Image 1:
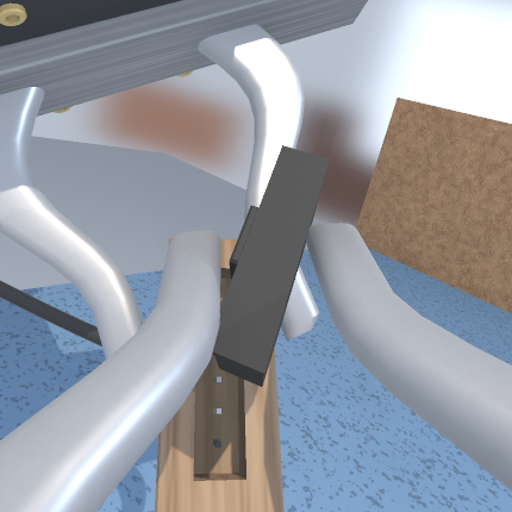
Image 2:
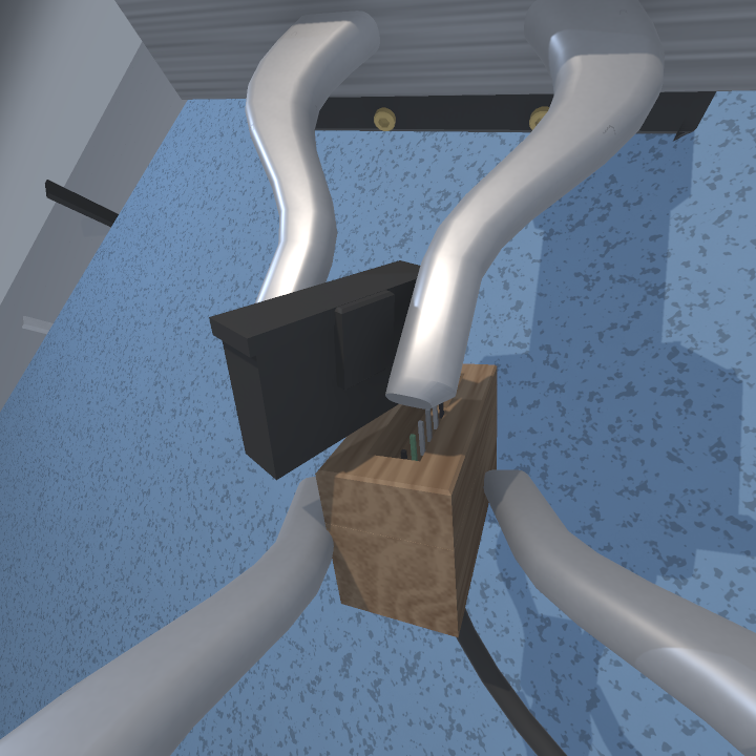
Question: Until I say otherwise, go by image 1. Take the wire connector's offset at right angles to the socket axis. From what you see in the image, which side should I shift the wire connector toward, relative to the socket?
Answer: The left

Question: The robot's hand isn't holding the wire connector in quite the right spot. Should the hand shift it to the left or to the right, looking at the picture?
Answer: It should shift it to the left.

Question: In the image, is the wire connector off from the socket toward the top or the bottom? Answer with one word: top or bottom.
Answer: top

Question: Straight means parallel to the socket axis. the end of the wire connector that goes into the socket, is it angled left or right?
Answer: right

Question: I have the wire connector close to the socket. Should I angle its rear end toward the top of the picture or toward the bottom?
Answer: Bottom

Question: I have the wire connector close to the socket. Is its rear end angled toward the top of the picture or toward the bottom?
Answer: Top

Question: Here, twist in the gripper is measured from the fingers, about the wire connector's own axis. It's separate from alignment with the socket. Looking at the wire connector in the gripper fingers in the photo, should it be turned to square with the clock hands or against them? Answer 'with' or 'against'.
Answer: against

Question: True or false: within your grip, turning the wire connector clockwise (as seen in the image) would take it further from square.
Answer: True

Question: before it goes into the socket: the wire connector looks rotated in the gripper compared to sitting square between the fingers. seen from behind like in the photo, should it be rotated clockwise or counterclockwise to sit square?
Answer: counterclockwise

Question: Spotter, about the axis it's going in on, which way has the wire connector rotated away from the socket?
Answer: Clockwise

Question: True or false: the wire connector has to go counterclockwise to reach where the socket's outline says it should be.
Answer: True.
